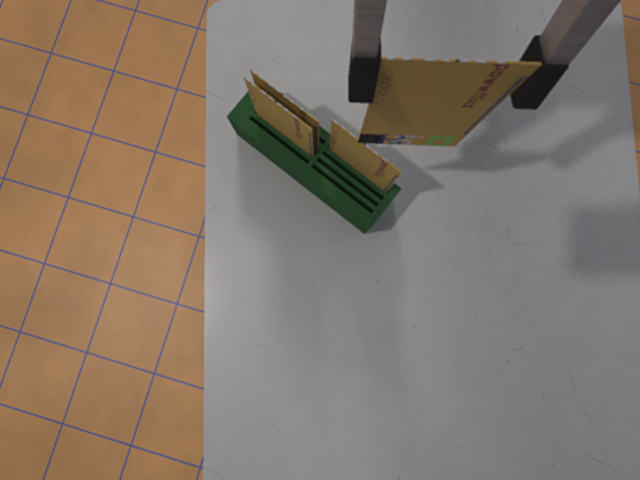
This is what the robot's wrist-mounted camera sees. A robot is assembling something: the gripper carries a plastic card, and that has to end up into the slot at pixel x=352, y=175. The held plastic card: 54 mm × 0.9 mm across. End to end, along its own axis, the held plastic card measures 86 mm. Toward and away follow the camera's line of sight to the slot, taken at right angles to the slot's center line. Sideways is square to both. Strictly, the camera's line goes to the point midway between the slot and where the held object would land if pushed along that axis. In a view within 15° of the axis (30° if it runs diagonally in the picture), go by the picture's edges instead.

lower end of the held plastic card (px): (405, 144)
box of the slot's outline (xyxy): [321, 150, 384, 200]
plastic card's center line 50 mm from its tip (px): (431, 105)
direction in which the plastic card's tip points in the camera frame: [0.01, 0.09, 1.00]
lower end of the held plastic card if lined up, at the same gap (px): (364, 142)
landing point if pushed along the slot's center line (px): (384, 176)

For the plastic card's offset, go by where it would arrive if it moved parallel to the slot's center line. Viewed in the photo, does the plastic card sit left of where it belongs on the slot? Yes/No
No

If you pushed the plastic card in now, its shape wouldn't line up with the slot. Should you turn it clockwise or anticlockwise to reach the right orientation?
Turn it clockwise.

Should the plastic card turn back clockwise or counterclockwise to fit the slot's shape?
clockwise
